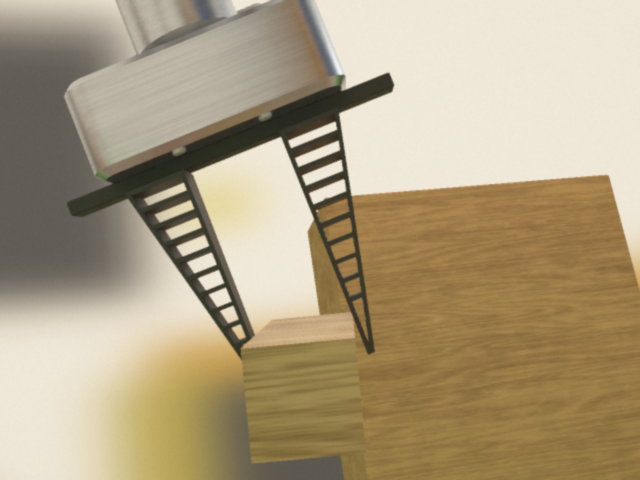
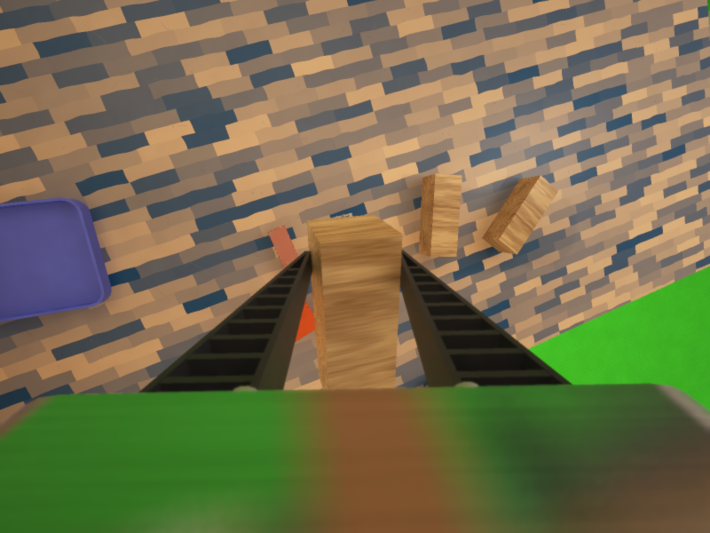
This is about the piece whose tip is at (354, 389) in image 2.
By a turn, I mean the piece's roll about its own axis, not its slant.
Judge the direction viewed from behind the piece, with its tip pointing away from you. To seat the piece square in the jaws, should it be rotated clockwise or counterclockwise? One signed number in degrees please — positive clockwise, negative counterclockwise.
+16
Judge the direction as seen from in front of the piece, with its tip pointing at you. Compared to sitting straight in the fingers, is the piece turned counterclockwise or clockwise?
Clockwise
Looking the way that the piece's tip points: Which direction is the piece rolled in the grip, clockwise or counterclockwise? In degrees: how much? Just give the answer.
Counterclockwise, 16 degrees
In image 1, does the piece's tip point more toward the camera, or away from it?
Toward
